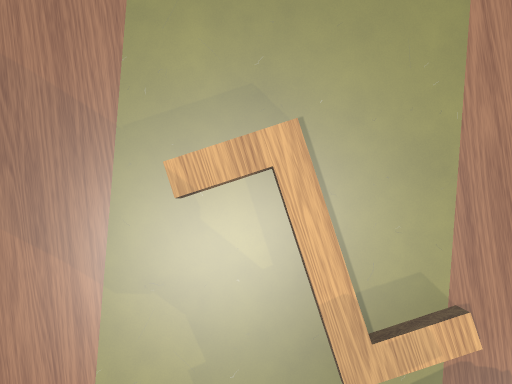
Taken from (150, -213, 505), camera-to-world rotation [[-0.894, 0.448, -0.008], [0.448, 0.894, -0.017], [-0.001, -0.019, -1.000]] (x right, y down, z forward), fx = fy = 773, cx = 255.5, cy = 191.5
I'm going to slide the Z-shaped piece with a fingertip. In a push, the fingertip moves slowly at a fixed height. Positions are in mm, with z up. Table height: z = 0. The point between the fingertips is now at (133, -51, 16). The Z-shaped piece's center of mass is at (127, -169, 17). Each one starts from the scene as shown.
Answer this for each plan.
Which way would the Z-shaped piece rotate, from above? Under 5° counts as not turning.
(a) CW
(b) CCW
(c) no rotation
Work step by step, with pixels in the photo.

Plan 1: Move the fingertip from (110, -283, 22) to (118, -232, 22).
Center of mass: (320, 253)
Path: (263, 78) to (289, 156)
The line of the push goes through the center of mass.
That leaves almost no lever to turn it.
Answer: c

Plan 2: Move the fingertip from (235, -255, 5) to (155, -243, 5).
Center of mass: (320, 253)
Path: (109, 208) to (229, 169)
Looking along the push, its line passes 69 mm left of the center of mass.
Pushing on the left turns it clockwise.
Answer: a

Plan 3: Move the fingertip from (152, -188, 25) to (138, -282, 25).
Center of mass: (320, 253)
Path: (271, 243) to (224, 99)
Looking along the push, its line passes 27 mm left of the center of mass.
Pushing on the left turns it clockwise.
Answer: a
